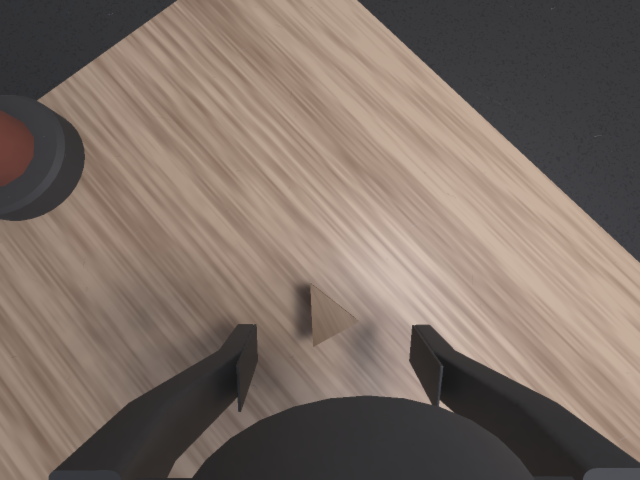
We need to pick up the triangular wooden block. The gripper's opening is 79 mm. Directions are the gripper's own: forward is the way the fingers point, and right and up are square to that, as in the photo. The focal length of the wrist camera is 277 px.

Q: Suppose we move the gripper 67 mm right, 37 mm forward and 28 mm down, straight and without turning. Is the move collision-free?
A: No.

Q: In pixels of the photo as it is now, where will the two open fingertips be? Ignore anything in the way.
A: (371, 350) and (488, 350)

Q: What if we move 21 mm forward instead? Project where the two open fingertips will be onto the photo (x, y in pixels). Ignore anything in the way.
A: (264, 322) and (398, 323)

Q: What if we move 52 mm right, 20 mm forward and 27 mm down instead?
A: (352, 365) and (481, 365)

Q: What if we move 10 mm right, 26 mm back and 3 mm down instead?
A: (268, 382) and (452, 382)
